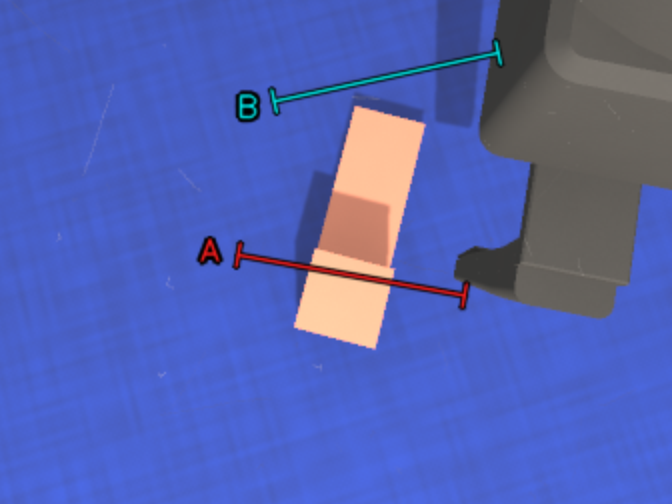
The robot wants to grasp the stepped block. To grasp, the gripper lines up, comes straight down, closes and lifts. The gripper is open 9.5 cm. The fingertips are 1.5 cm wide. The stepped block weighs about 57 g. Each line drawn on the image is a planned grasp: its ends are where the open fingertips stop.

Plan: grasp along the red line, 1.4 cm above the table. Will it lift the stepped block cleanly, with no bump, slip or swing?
Yes
